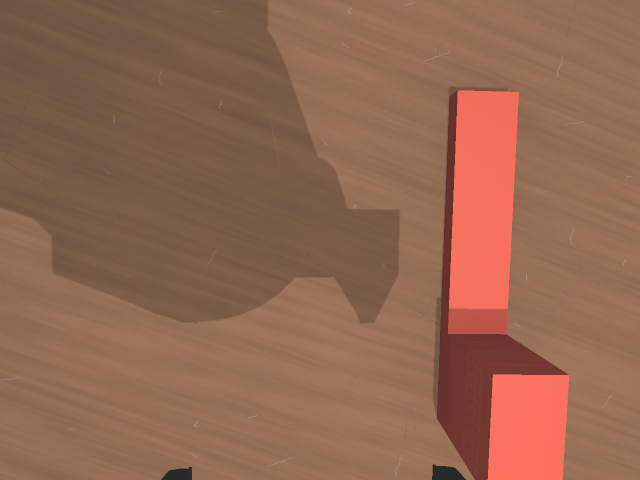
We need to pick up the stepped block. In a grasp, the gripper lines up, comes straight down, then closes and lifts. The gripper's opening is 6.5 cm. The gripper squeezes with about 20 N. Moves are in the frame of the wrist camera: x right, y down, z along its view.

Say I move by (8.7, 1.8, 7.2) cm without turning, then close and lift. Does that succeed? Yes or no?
Yes
